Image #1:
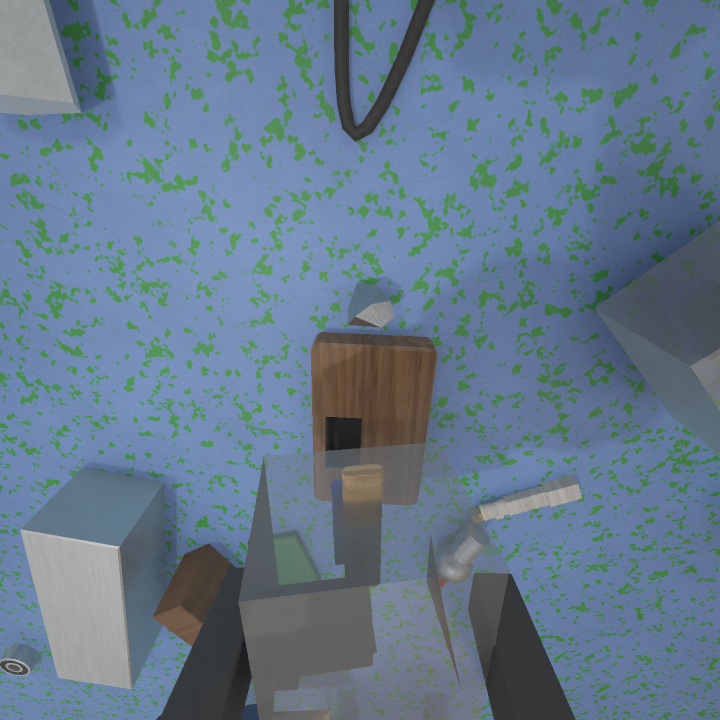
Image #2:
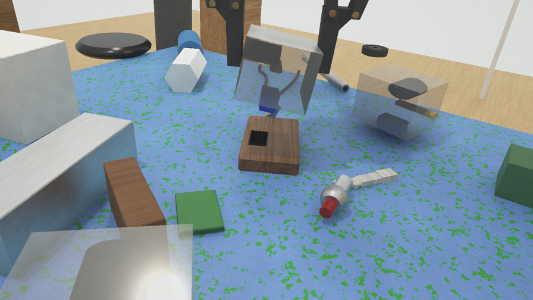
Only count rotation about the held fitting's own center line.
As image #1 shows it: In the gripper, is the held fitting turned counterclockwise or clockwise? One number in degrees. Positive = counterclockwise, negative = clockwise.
0
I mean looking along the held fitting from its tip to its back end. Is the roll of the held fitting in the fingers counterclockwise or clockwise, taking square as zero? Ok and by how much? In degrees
0 deg
